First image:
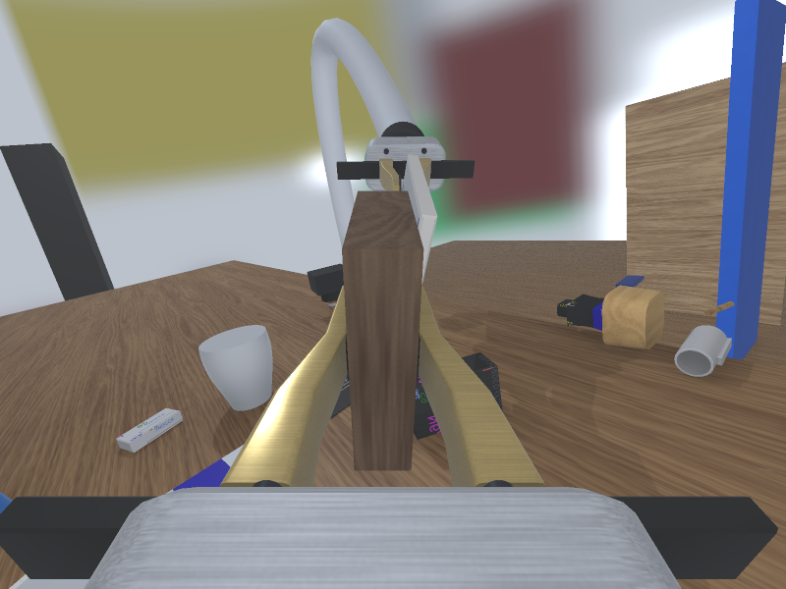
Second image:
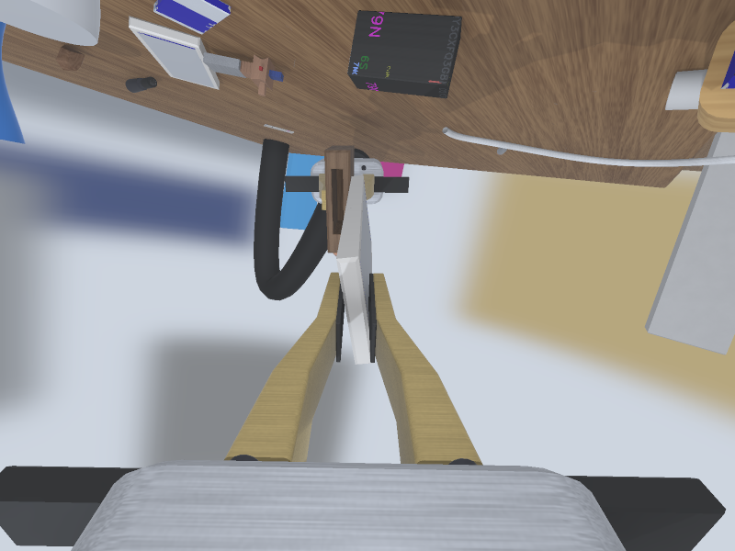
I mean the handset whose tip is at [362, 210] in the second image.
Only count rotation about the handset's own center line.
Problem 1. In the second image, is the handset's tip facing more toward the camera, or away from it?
Away

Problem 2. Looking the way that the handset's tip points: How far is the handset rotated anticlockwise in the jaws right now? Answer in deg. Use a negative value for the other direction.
+8

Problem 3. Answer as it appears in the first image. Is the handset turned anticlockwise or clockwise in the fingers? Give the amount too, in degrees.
8 degrees clockwise
